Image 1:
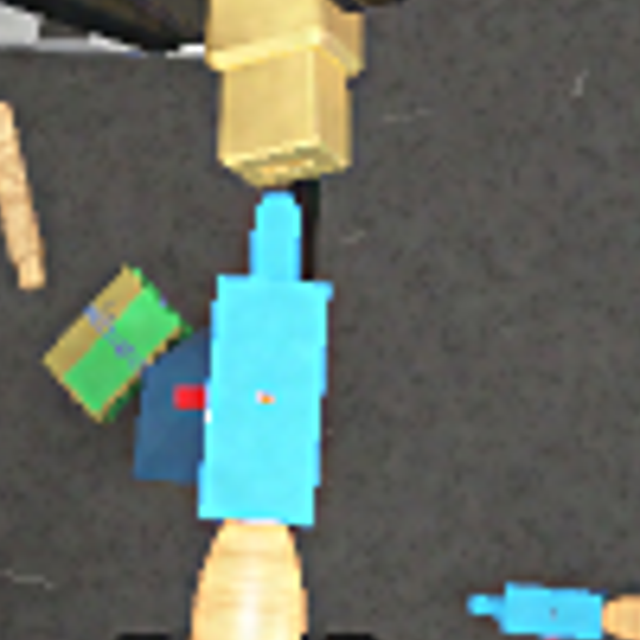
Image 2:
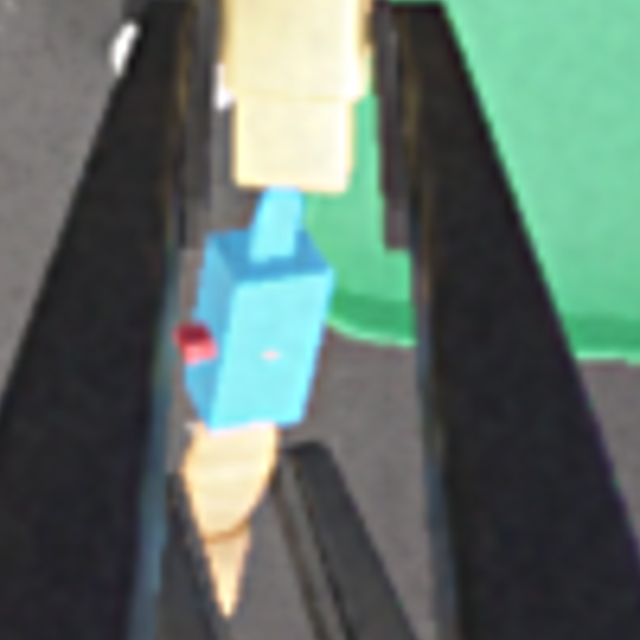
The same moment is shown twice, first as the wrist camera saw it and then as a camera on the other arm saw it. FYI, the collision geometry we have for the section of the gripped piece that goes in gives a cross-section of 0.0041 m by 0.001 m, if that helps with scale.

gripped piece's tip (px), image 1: [279, 195]
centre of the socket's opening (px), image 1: [285, 166]
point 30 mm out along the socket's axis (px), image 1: [287, 487]
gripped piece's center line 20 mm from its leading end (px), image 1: [263, 412]
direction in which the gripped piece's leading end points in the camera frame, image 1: [0.08, -0.98, 0.20]
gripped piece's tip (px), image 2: [283, 187]
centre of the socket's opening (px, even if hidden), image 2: [293, 170]
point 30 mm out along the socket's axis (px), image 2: [288, 416]
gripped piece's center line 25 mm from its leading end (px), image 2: [247, 369]
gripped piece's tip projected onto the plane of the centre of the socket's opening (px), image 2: [283, 165]
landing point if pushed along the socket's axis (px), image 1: [279, 171]
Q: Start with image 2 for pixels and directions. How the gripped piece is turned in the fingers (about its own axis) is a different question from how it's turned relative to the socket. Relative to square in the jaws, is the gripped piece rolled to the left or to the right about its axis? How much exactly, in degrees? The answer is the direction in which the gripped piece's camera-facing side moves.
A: Can't tell exactly from this view: somewhere between 45 degrees left and 19 degrees right. A closer look or another angle would help.
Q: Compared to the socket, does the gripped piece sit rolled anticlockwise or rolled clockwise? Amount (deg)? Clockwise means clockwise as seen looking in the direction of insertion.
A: Can't tell exactly from this view: somewhere between 71 degrees clockwise and 8 degrees clockwise. I'd look again from closer, or from another side.
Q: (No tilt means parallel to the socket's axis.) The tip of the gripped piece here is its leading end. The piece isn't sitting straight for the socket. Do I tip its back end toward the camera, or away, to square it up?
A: Toward
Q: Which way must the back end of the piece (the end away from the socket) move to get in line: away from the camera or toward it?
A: Toward it
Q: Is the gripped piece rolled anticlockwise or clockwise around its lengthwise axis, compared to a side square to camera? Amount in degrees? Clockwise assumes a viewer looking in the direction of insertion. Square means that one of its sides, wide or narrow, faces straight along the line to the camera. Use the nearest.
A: Can't tell exactly from this view: probably between 74 degrees clockwise and 5 degrees clockwise. A closer look or another angle would help.
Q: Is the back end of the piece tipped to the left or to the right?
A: left
